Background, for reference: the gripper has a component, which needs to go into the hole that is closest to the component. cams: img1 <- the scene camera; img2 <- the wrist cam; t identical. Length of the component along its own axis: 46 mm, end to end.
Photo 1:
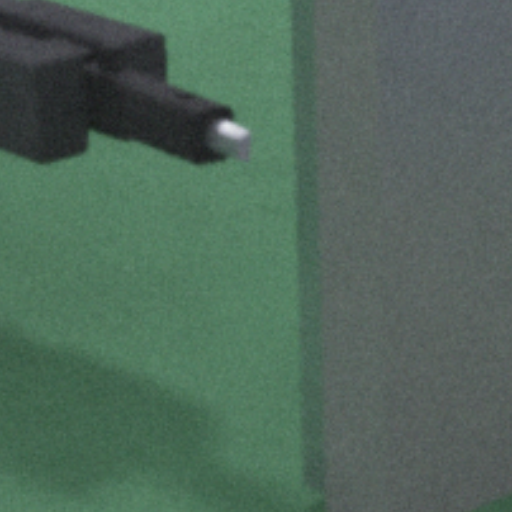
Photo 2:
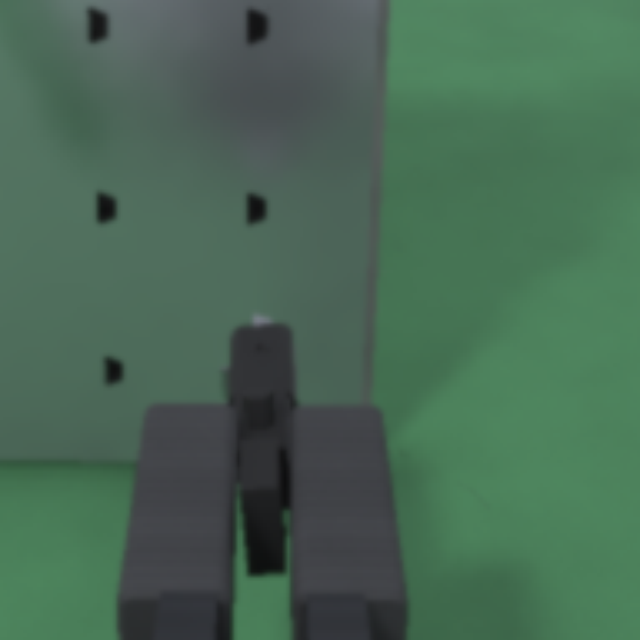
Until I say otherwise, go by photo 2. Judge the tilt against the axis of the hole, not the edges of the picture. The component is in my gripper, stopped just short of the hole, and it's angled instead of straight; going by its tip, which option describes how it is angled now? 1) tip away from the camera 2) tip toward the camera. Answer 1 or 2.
1
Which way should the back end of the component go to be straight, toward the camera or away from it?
Away from the camera, by 2°.
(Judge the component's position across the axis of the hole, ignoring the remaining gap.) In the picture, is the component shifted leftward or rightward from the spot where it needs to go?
It's shifted rightward.
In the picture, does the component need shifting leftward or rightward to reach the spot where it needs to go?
It needs shifting leftward.
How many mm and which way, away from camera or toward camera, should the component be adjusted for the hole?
4.7 mm toward the camera.
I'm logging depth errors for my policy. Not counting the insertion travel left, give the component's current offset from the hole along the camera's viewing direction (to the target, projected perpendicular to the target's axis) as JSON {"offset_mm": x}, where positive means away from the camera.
{"offset_mm": 4.7}
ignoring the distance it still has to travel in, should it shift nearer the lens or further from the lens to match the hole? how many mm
nearer the lens, 4.7 mm
